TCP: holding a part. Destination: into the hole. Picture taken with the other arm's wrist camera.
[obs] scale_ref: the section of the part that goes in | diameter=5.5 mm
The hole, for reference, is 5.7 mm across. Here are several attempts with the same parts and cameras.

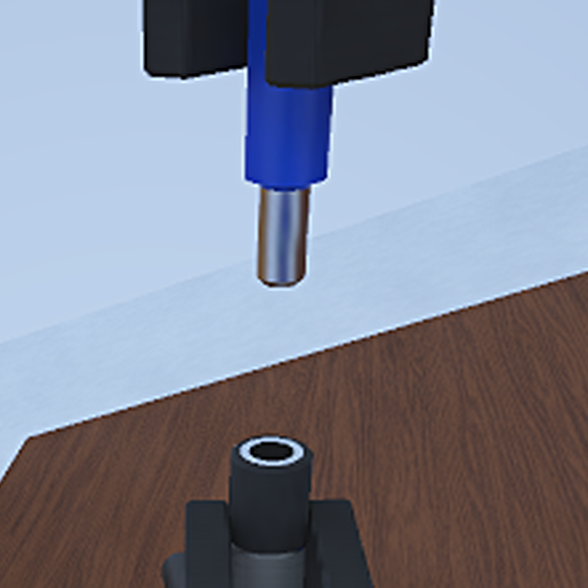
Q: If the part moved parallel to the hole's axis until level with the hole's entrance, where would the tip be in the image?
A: (271, 451)

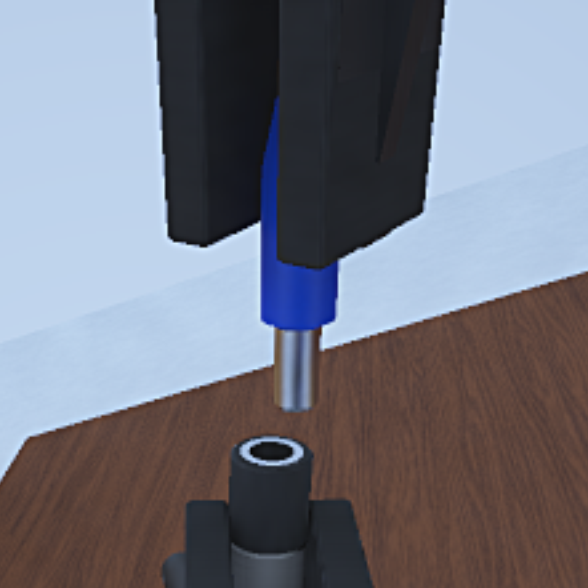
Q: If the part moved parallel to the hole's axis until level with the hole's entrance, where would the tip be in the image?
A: (293, 447)

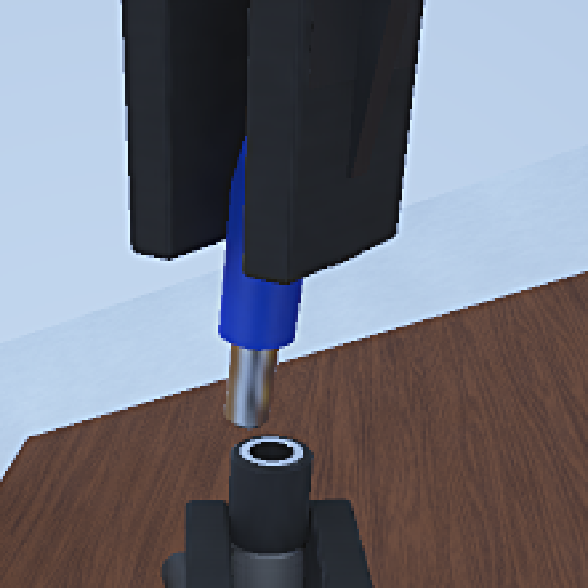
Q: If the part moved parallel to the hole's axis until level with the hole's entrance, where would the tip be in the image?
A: (245, 459)

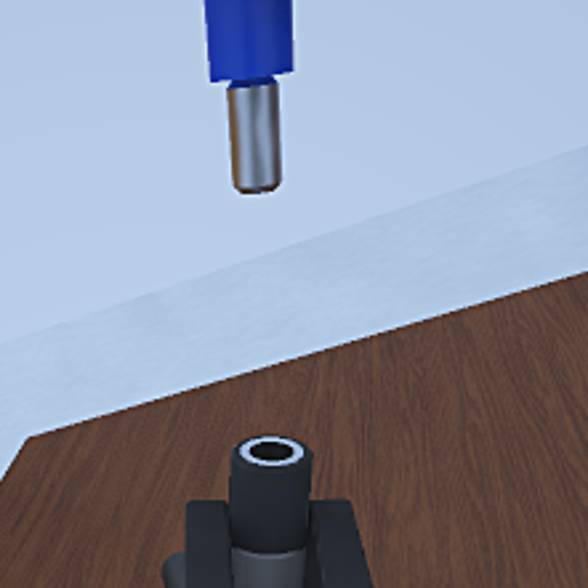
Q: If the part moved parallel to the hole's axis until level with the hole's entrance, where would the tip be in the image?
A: (249, 443)

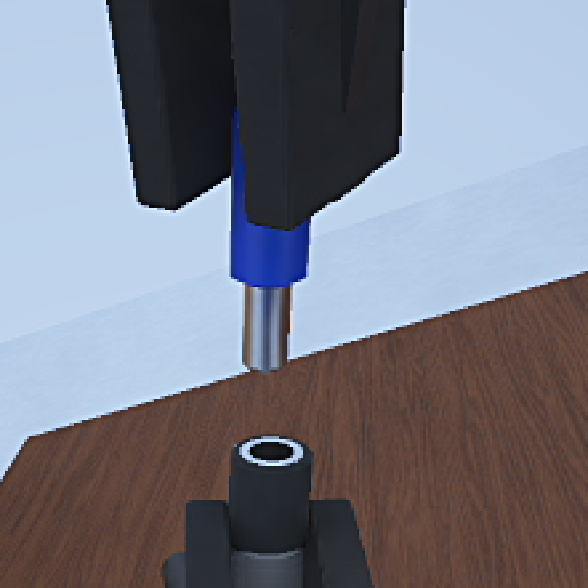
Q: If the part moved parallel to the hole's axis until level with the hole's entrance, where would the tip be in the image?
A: (261, 447)

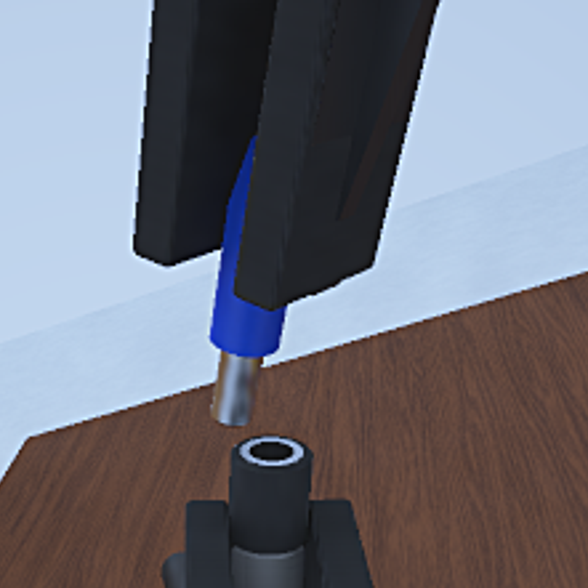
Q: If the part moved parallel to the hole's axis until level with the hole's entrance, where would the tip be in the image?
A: (230, 428)

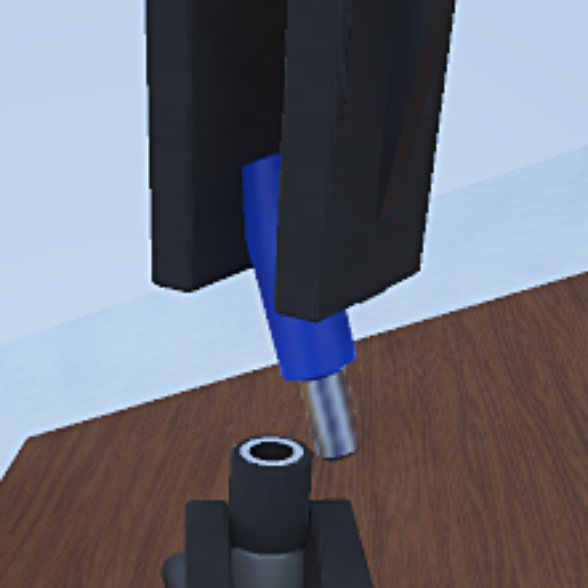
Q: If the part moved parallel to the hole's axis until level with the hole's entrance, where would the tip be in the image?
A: (339, 469)

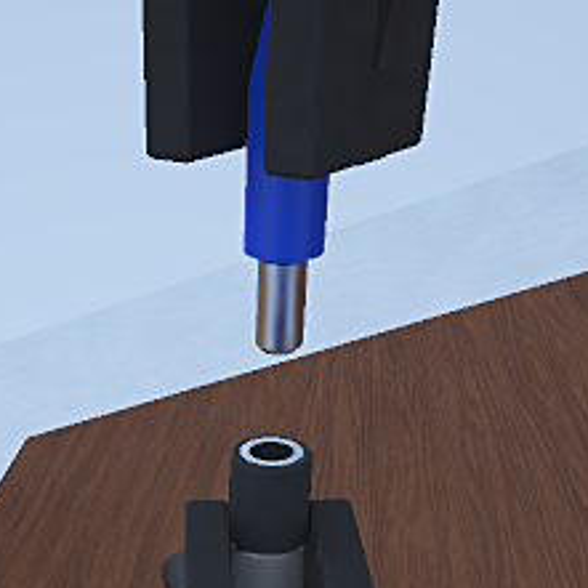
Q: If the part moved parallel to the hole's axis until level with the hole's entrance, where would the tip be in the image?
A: (272, 456)
